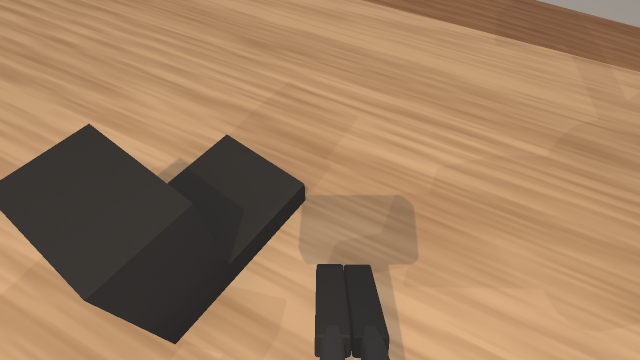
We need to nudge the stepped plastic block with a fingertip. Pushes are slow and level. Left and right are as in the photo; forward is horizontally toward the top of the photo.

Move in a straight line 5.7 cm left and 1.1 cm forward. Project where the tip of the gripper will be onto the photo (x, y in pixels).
[203, 245]

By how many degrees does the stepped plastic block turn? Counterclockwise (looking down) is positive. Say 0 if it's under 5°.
7
